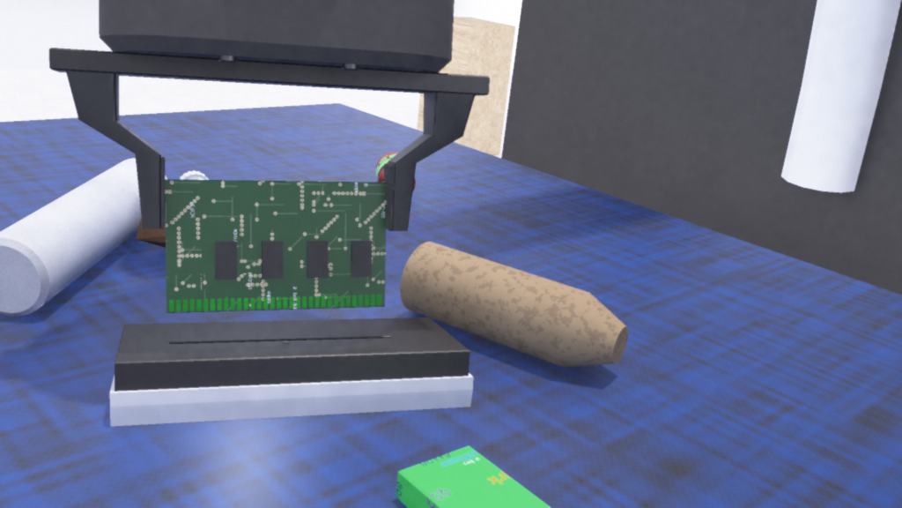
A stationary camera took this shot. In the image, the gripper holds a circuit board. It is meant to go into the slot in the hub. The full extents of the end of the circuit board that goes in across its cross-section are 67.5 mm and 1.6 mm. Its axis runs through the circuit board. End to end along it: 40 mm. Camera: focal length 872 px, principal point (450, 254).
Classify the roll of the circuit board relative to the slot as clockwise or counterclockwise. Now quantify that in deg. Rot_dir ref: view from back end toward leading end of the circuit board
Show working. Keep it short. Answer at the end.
Across its leading end, its midline runs from (170, 312) to (380, 306)
Matched to the slot, that would run from (170, 312) to (380, 306)
So it's rolled about 0°
Answer: 0 degrees
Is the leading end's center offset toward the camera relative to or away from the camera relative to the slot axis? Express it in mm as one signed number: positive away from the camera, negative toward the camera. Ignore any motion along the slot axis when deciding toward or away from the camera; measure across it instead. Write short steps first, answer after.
Leading end at (279, 309), slot at (284, 339)
Gap along the axis ≈ 8.7 mm
Pushed straight in, it lands at (278, 336)
Its miss has a component of 3.3 px away from the camera
Scale that way ≈ 0.79 px/mm
Offset = 3.3 / 0.79 = 4.2 mm
Answer: 4.2
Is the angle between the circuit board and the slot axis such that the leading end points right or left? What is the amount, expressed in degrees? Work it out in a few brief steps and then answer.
Leading end at (279, 309)
30 mm back along its center line: (279, 214)
If it were straight, that would be at (281, 214)
The difference has a component of 1.7 px left
At about 3.29 px/mm, that's 1.7 / 3.29 = 0.5 mm
Its back end leans asin(0.5 / 30) = 1° that way, so its leading end points right
Answer: right, 1 degree
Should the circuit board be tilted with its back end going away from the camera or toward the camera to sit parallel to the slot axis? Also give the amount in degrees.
toward, 3 degrees
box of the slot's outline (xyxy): [173, 336, 388, 343]
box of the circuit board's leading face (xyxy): [170, 306, 381, 313]
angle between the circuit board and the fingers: 3 degrees
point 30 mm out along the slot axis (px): (286, 244)
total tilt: 3 degrees
